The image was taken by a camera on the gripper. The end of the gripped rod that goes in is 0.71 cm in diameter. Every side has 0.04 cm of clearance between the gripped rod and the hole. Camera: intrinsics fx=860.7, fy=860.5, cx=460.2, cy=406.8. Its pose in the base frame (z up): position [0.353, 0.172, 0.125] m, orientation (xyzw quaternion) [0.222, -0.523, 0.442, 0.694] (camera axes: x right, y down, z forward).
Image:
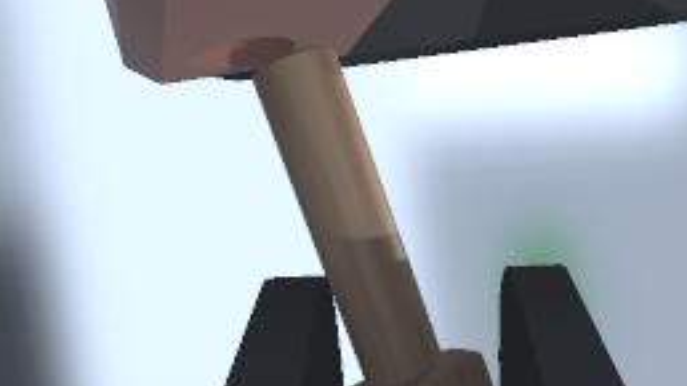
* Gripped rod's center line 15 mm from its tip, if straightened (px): (339, 250)
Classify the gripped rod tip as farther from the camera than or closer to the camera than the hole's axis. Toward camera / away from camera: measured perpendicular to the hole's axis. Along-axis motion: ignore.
Farther
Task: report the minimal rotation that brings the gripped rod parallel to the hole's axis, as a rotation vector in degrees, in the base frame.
[-2, -6, 2]
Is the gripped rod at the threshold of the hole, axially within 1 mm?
Yes
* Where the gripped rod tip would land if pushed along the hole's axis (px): (292, 58)
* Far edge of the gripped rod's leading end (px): (295, 74)
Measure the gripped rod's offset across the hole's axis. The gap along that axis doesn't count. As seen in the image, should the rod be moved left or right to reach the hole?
Left
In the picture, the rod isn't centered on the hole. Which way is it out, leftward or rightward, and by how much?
Rightward, 3.4 mm
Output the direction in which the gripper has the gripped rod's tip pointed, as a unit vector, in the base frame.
[0.87, -0.43, -0.23]
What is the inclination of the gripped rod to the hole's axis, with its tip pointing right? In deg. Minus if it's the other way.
-6.4
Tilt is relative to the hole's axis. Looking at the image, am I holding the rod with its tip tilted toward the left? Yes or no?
Yes
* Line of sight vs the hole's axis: 77.1 degrees
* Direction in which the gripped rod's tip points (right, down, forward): [-0.33, -0.92, -0.21]
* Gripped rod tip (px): (293, 65)
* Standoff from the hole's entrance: 0.5 mm
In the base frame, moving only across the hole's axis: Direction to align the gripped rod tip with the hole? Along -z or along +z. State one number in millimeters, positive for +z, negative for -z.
-4.3
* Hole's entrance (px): (244, 53)
